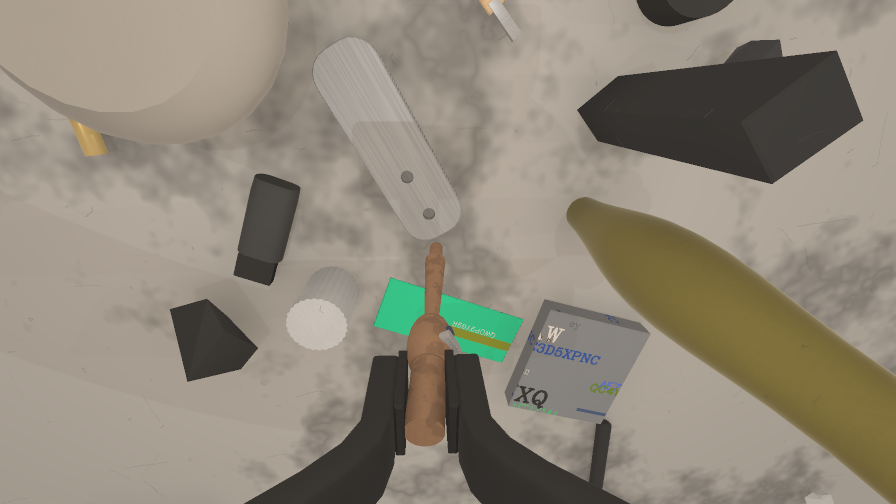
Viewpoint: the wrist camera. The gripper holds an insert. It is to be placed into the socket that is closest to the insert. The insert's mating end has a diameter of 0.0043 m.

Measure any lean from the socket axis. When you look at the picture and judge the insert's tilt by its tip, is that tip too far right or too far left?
The tip is too far right.
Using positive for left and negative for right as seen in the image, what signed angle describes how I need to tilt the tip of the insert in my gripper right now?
4°
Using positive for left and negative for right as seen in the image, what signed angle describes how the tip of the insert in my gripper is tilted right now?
-4°
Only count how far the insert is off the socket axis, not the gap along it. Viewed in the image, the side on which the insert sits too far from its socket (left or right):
Right
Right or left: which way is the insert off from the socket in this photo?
It's off to the right.
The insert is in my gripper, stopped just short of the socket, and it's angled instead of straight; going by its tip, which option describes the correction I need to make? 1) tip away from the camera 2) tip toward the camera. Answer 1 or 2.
1
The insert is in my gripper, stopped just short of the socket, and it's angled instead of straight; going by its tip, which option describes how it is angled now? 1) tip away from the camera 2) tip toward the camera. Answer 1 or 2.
2
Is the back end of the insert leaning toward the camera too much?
No
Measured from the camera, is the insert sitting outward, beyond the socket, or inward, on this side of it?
Outward
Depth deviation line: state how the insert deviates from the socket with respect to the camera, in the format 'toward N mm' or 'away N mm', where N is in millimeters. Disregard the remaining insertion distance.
away 3.0 mm
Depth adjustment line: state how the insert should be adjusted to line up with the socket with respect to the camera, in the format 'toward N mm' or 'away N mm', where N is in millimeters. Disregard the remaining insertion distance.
toward 3.0 mm
